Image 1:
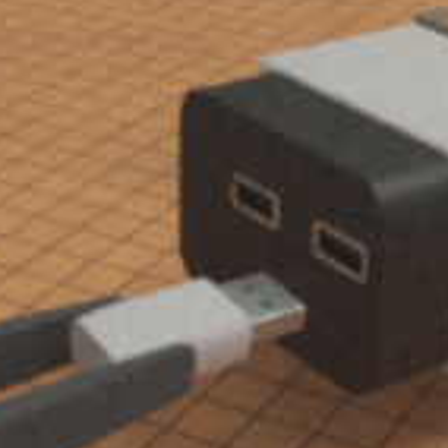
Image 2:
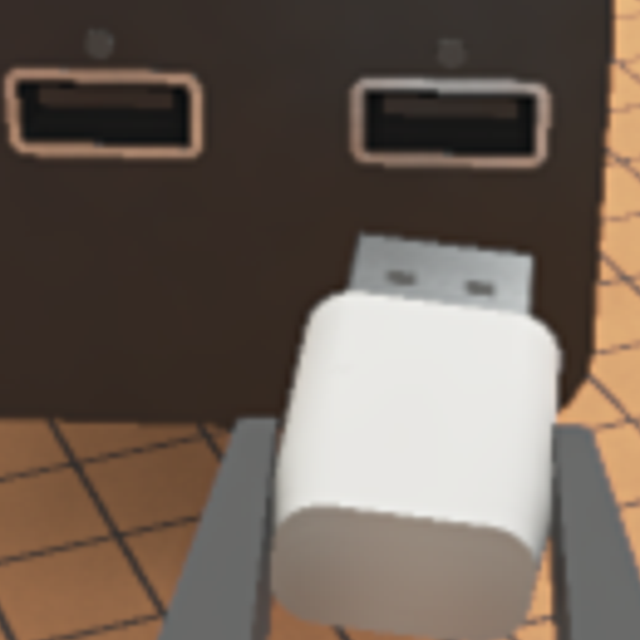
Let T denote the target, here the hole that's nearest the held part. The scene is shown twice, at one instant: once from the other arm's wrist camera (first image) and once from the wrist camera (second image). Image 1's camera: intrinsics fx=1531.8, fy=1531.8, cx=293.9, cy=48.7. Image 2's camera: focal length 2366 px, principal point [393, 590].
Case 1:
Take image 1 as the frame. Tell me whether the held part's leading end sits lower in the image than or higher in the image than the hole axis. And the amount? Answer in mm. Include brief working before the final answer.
Tip at [284, 299], hole at [339, 251]
Gap along the axis ≈ 11.7 mm
Pushed straight in, it lands at [337, 281]
Its miss has a component of 28.3 px toward the bottom of the picture
Scale that way ≈ 5.86 px/mm
Offset = 28.3 / 5.86 = 4.8 mm
Answer: 4.8 mm lower

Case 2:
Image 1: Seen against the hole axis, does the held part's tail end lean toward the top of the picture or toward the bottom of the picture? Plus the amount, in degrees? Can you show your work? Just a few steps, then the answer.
Tip at [284, 299]
30 mm back along its center line: [128, 348]
If it were straight, that would be at [131, 350]
The difference has a component of 3.4 px toward the top of the picture
At about 6.43 px/mm, that's 3.4 / 6.43 = 0.5 mm
Its tail end leans asin(0.5 / 30) = 1° that way, so its tip points toward the bottom of the picture
Answer: 1° up

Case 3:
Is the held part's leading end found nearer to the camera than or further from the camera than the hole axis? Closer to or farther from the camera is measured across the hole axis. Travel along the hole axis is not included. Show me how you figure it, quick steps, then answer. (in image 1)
Image 1: tip at [284, 299], hole at [339, 251]
Image 2: tip at [442, 273], hole at [449, 123]
Let g be the gap along the axis, d the offset away from image 1's camera, and s the offset downward in image 1
s ≈ 4.8 mm
In image 1 it looks 11.4 mm out along the axis: 0.82 g + 0.58 d - 0.01 s = 11.4
In image 2 it looks 0.2 mm across the axis (right is positive): -0.81 d + 0.59 s = 0.2
Solving: g = 11.7 mm, d = 3.2 mm
Answer: further

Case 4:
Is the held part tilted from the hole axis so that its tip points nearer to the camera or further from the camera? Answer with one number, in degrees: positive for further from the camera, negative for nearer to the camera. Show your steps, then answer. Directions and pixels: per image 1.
If it were straight, the held part would be seen about 57° from end-on
It's seen about 59° from end-on
Its tail end leans 59 - 57 = 2° further from the camera, so its tip points nearer to the camera
Answer: -2

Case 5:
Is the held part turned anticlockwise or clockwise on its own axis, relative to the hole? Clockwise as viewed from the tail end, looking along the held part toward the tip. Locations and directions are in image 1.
clockwise

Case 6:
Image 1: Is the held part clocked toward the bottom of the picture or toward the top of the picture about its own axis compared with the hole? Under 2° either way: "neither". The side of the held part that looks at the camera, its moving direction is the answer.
down

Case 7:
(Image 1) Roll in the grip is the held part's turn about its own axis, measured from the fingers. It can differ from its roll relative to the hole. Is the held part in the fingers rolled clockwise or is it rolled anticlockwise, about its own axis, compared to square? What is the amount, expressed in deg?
6° clockwise
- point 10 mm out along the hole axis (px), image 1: [293, 266]
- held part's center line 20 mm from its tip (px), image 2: [422, 424]
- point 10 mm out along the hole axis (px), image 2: [445, 184]
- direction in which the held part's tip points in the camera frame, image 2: [0.08, -0.58, 0.81]
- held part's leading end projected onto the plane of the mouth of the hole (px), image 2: [446, 197]
